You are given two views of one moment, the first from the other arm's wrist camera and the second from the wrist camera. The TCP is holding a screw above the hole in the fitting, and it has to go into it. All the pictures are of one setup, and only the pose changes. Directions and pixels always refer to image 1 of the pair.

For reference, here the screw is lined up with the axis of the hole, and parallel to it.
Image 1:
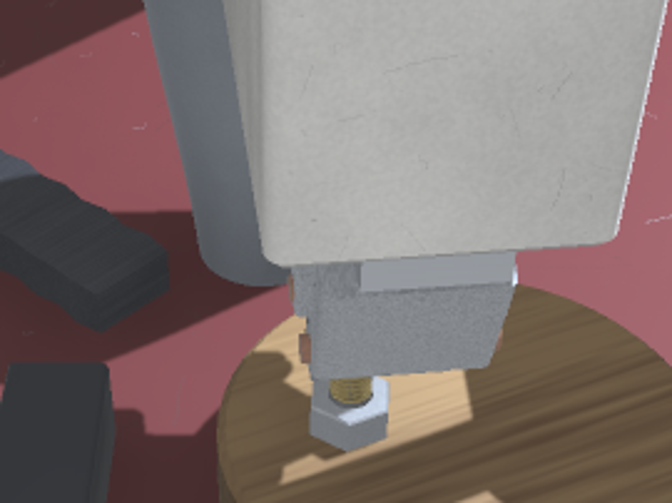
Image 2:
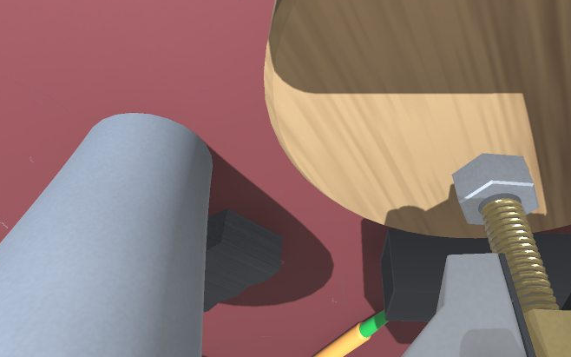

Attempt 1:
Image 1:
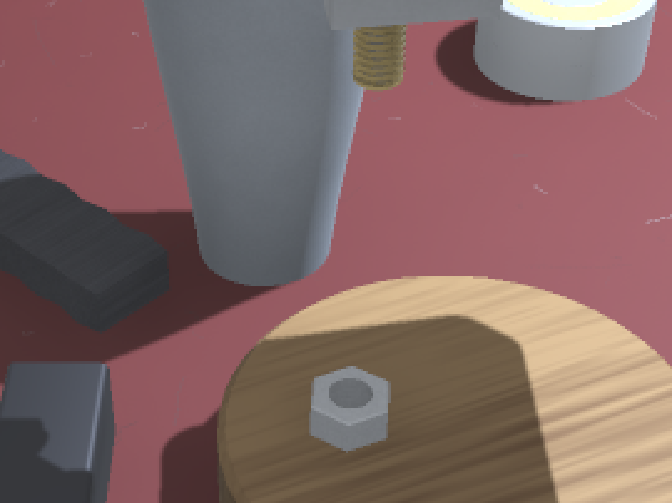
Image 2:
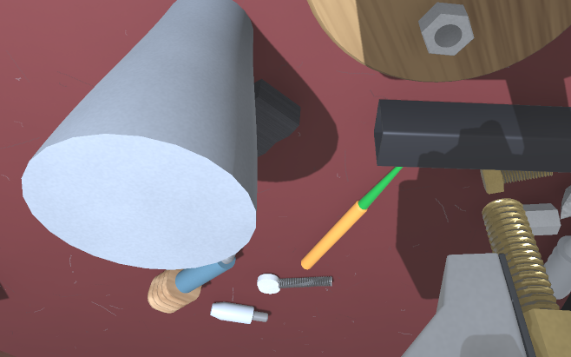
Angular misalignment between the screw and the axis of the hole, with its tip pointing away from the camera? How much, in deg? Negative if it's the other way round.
-0.4
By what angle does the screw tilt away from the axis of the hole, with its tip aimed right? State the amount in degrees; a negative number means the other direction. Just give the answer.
0.8
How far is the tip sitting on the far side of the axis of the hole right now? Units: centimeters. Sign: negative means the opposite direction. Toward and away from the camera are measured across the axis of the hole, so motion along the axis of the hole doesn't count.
0.23
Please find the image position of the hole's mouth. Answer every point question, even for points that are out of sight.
(350, 393)

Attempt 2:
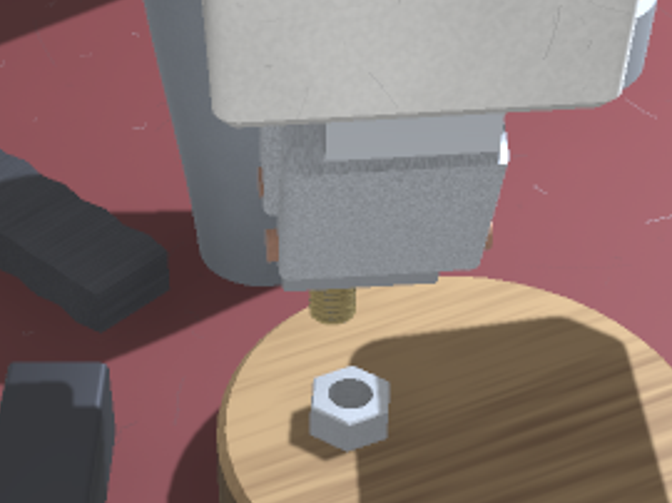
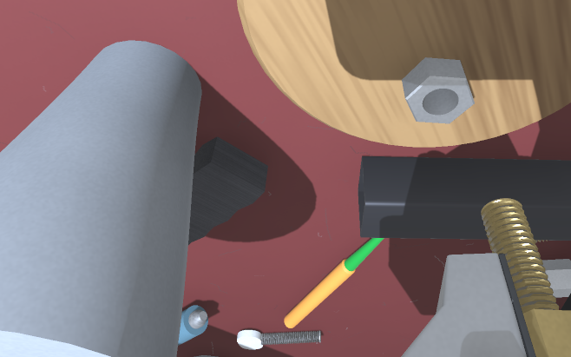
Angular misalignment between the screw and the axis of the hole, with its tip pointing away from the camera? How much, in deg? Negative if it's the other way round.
0.0
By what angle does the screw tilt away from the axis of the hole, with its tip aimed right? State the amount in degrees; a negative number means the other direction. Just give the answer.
0.0
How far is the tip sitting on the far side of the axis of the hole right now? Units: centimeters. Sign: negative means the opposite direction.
-0.82
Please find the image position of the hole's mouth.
(350, 393)

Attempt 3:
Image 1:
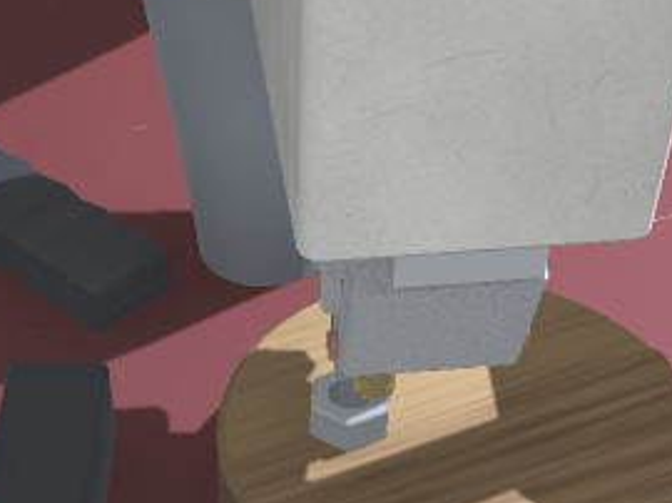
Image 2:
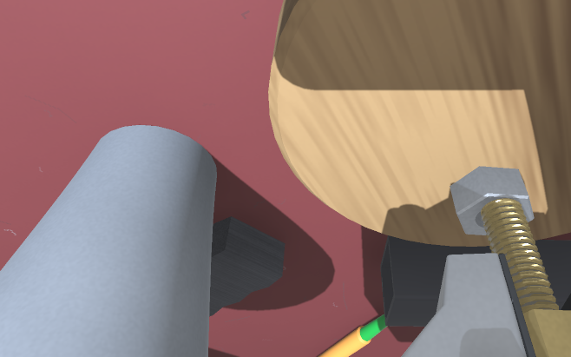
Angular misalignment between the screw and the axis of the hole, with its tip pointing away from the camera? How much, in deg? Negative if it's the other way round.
0.2
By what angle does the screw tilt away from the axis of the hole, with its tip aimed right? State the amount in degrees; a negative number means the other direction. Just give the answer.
0.0
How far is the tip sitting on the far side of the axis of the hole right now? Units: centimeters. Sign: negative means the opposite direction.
0.10
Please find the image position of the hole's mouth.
(350, 393)

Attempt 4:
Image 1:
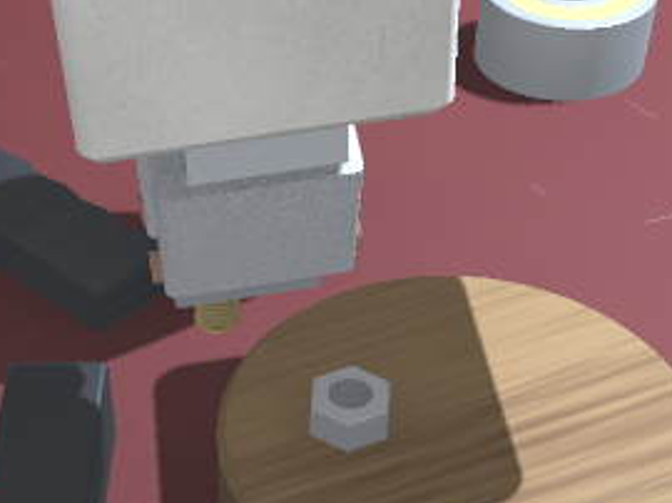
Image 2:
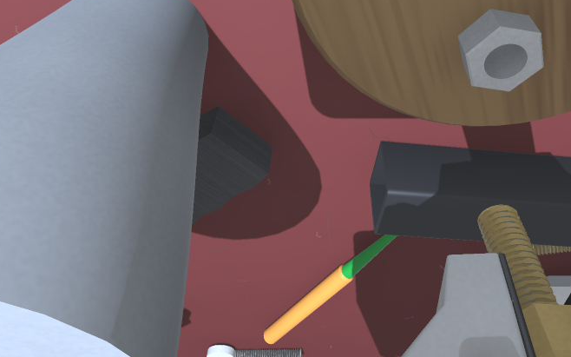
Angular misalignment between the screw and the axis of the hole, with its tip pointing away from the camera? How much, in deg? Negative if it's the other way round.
0.1
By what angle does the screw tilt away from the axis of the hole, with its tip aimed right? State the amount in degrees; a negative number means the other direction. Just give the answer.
-4.6
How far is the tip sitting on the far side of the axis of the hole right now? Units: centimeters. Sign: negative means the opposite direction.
-0.13
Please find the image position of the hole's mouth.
(350, 393)
